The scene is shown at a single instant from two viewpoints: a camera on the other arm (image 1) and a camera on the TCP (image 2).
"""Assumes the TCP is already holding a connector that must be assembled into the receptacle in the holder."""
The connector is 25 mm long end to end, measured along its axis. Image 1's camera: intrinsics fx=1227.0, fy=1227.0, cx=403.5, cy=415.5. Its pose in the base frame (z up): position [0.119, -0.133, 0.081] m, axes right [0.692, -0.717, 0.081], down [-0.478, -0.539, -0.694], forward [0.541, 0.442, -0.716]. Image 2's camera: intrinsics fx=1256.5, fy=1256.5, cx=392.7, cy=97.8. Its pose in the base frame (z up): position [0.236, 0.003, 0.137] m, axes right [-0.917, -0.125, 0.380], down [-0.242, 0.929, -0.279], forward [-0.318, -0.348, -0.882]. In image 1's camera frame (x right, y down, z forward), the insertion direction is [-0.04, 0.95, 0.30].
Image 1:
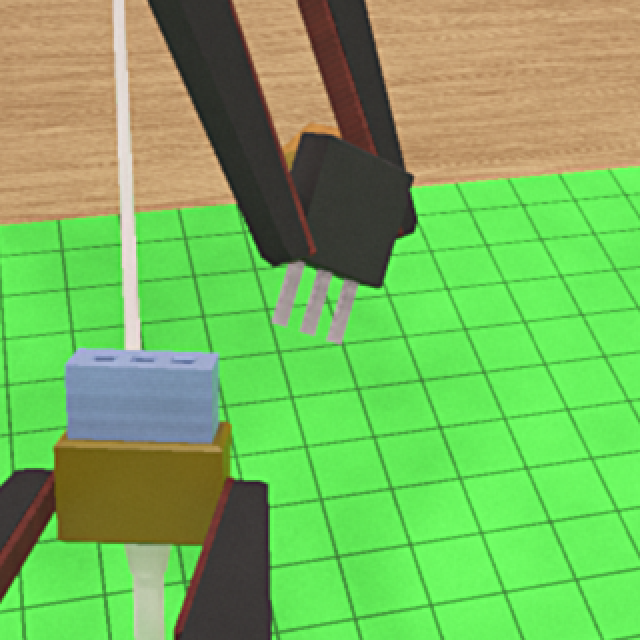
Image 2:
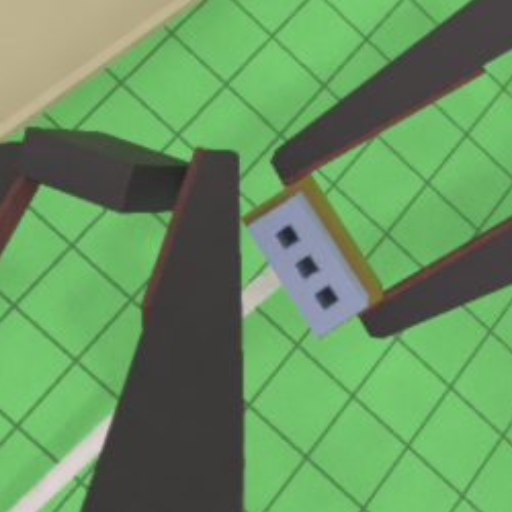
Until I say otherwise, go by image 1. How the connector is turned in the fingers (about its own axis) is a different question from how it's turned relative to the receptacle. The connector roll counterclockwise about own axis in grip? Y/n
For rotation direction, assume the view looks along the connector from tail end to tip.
no
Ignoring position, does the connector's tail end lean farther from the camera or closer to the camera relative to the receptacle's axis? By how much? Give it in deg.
15° farther
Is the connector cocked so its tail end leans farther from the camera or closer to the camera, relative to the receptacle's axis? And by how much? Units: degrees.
15° farther
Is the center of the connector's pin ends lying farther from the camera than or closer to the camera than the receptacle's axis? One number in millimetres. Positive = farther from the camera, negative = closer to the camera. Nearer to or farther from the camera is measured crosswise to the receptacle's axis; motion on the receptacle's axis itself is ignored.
5
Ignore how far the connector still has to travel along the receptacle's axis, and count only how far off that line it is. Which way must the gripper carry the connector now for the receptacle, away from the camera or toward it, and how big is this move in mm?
Toward the camera, 5 mm.
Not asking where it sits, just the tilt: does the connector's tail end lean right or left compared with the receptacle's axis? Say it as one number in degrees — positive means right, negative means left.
16
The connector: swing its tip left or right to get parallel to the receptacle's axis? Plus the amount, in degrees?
16° right
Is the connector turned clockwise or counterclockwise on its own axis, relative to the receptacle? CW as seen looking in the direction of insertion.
counterclockwise
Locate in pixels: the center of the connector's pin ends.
(306, 334)
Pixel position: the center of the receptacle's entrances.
(144, 358)
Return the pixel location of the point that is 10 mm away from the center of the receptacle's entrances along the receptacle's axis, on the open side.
(142, 283)
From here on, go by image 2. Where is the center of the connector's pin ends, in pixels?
(181, 171)
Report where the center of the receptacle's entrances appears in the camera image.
(306, 267)
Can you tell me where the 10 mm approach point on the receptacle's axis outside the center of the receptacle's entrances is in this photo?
(301, 277)
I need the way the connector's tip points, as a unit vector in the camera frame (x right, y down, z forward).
[0.37, 0.07, 0.93]
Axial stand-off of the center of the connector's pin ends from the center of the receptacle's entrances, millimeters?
2 mm
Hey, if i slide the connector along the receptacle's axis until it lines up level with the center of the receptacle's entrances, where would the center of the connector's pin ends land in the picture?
(184, 170)
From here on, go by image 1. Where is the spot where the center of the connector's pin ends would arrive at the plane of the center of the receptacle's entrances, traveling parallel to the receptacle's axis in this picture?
(306, 350)
